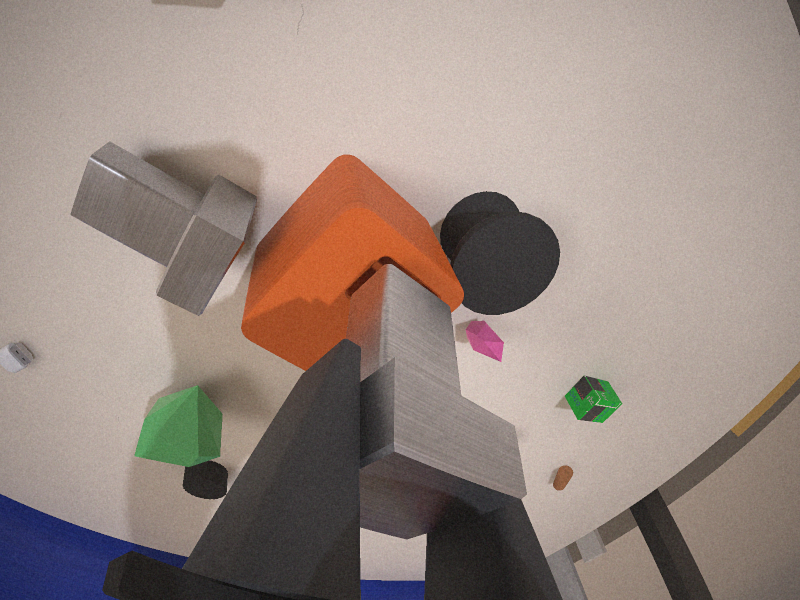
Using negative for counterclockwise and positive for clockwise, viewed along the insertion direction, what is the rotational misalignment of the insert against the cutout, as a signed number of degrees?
-4.7°
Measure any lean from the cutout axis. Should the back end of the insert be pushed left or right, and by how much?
Right, 10.7°
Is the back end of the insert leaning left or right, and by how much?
Left, 10.7°
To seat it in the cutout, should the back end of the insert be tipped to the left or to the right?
right
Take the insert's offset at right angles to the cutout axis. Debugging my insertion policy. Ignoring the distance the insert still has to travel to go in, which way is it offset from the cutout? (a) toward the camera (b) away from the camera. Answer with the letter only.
a
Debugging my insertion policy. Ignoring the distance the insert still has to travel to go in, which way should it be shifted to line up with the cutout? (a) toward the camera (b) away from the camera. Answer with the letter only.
b
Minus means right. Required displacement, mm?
1.5 mm
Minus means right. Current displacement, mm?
-1.5 mm
